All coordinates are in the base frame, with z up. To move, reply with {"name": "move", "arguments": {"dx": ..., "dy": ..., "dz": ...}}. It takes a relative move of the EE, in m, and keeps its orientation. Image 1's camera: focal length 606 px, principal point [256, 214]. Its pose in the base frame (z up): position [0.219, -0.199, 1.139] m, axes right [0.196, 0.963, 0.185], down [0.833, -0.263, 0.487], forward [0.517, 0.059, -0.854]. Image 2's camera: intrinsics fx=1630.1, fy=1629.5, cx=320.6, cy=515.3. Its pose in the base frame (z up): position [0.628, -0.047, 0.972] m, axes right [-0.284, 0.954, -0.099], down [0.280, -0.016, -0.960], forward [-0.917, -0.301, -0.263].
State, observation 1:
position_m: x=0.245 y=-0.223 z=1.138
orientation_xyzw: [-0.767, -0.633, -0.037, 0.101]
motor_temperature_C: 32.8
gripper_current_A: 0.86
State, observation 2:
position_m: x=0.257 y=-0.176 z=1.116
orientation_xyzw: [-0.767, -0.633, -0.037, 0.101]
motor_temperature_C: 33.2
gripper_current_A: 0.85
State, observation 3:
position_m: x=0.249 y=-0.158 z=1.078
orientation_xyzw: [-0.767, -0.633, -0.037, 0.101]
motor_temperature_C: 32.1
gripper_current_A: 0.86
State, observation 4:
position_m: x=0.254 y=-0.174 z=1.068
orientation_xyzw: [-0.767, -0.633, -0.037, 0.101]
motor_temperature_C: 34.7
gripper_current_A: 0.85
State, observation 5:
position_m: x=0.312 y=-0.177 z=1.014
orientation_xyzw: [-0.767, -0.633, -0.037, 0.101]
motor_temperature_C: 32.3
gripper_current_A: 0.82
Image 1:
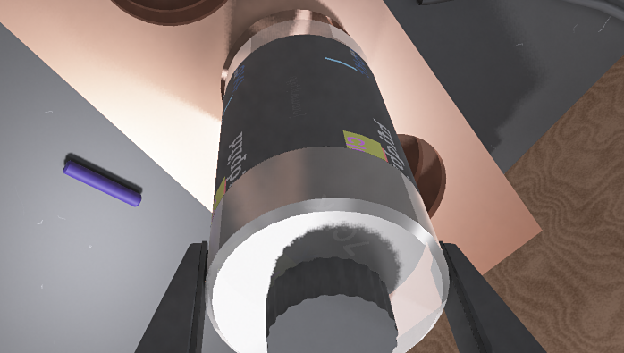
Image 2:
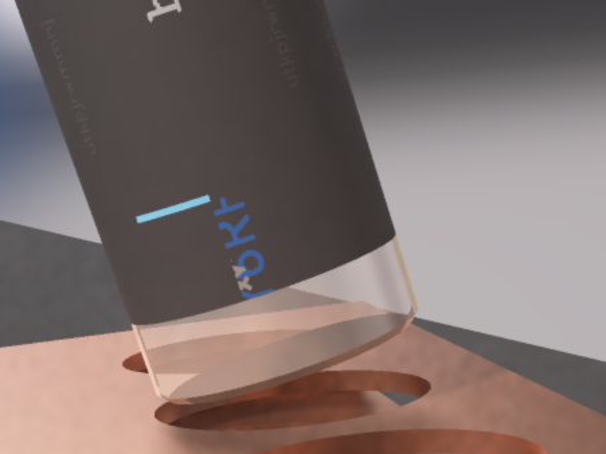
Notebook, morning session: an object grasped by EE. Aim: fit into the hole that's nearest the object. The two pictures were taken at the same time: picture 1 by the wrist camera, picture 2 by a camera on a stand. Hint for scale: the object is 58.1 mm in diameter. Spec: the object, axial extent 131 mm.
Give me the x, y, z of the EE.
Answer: x=0.312 y=-0.177 z=1.014

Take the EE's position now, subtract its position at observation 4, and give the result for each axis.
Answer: x=0.058 y=-0.003 z=-0.054
